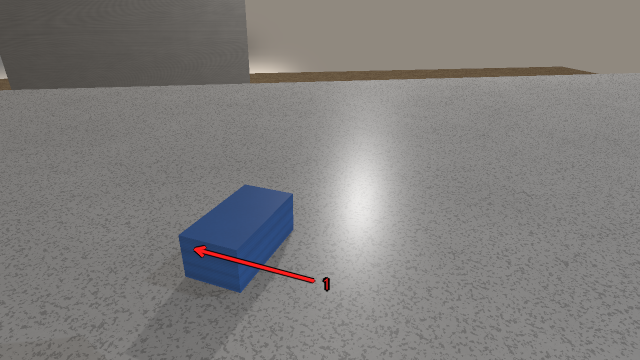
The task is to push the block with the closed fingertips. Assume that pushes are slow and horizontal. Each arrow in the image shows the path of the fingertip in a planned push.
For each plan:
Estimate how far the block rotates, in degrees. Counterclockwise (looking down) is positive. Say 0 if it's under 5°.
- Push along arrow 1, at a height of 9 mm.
-63
